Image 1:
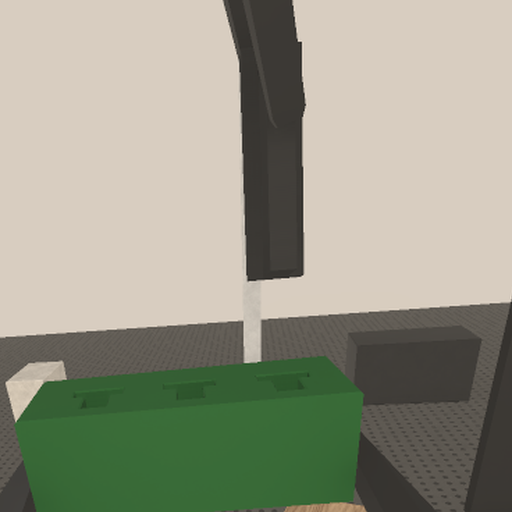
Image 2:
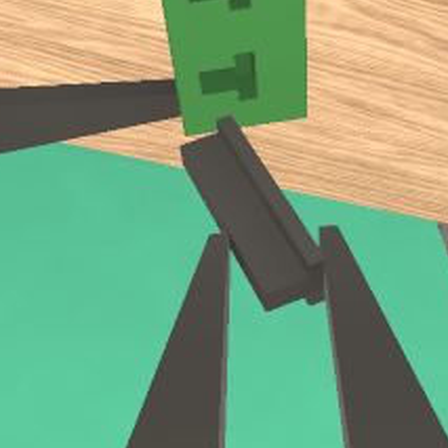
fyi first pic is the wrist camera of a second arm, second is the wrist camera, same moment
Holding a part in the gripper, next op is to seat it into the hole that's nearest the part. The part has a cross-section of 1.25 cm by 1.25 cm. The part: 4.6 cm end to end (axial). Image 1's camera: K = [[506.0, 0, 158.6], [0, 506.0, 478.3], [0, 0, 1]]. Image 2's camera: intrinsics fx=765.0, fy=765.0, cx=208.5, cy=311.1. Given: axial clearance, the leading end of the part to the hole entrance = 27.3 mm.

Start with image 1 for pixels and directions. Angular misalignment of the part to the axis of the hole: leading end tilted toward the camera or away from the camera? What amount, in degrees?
toward, 16 degrees
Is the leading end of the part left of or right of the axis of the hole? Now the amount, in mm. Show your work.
Leading end at x=278, y=274, hole at x=286, y=380
Gap along the axis ≈ 27.3 mm
Pushed straight in, it lands at x=277, y=391
Its miss has a component of 9.4 px left
Scale that way ≈ 4.04 px/mm
Offset = 9.4 / 4.04 = 2.3 mm
Answer: left, 2.3 mm
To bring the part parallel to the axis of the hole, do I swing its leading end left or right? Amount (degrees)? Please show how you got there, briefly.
Leading end at x=278, y=274
20 mm back along its center line: x=276, y=175
If it were straight, that would be at x=279, y=170
The difference has a component of 3.5 px left
At about 4.95 px/mm, that's 3.5 / 4.95 = 0.7 mm
Its tail end leans asin(0.7 / 20) = 2° that way, so its leading end points right
Answer: left, 2 degrees
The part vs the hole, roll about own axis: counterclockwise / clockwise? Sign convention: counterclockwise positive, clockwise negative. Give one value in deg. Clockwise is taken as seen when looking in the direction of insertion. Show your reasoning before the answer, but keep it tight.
Across its leading end, its midline runs from x=250, y=277 to x=307, y=272
Matched to the hole, that would run from x=250, y=277 to x=307, y=272
So it's rolled about 0°
Answer: 0
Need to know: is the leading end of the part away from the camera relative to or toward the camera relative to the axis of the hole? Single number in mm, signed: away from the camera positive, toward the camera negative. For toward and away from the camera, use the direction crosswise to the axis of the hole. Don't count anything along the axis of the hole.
-8.0
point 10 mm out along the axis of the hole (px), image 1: x=287, y=342
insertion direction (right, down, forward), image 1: [0.10, 0.87, 0.48]
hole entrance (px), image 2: x=228, y=81
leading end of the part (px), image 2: x=207, y=145
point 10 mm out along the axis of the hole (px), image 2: x=232, y=106
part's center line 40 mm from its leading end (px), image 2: x=283, y=271
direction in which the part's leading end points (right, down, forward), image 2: [-0.37, -0.73, 0.58]
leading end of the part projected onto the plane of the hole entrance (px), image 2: x=196, y=72
